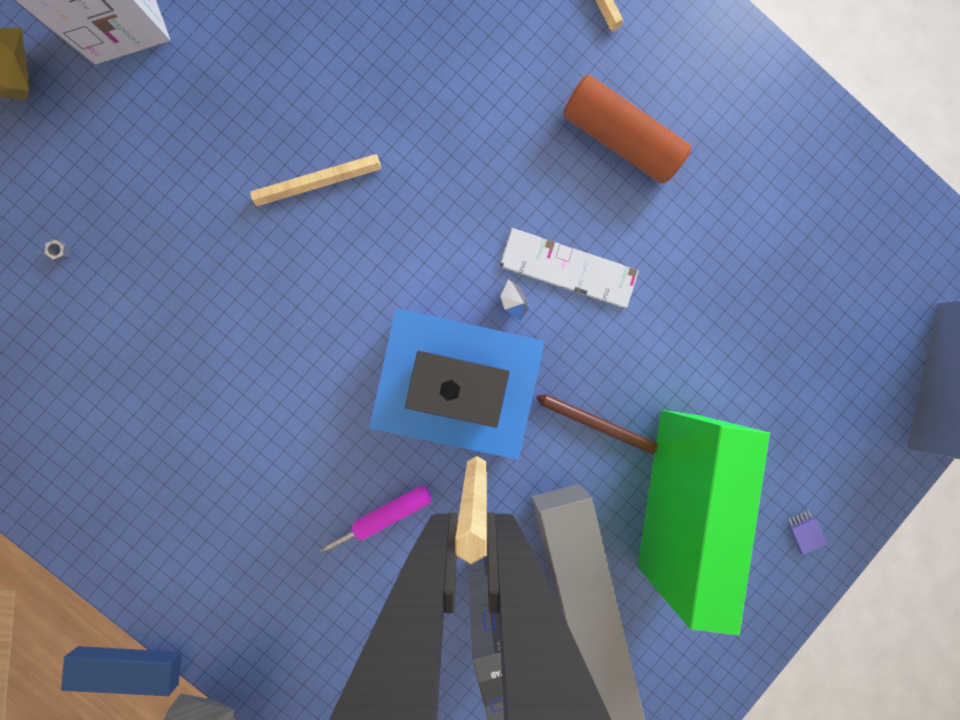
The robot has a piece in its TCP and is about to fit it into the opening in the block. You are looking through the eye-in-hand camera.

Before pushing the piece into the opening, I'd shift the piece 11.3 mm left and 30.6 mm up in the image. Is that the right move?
No. Swing the piece's tail end 3 degrees right, pivoting on its tip. Turn it 12 degrees clockwise, as seen from its tail end. Then make that move, and guide it straight in.

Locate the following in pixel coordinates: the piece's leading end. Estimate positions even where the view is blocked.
(476, 466)

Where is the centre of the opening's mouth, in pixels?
(449, 390)

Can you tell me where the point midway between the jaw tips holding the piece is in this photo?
(472, 521)

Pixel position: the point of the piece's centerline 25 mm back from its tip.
(475, 485)

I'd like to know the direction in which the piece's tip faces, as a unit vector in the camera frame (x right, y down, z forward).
[0.01, -0.04, 1.00]

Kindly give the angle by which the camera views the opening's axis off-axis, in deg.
4

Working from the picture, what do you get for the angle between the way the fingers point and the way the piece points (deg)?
21

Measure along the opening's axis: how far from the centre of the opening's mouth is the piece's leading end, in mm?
Can't tell exactly from nearly end-on: about 7 to 28 mm. A side view would settle it.

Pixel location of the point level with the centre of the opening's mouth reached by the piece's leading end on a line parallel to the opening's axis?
(475, 459)
